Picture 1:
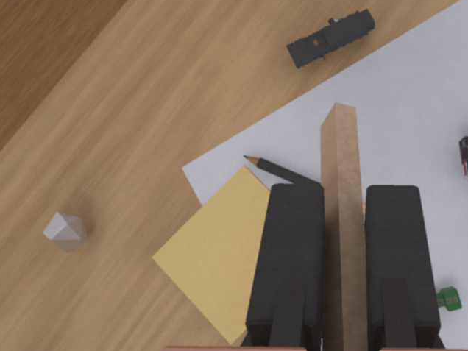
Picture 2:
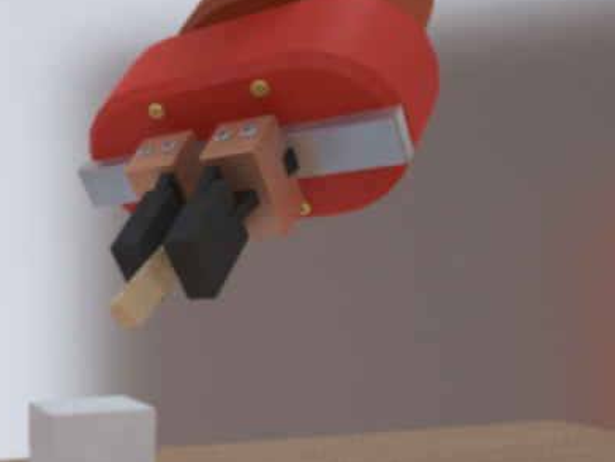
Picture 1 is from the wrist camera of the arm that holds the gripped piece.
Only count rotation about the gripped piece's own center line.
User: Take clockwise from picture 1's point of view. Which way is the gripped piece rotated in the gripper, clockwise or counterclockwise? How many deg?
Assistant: 23.3° clockwise
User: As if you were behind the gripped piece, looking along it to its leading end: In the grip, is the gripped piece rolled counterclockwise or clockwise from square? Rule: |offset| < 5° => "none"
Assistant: Clockwise
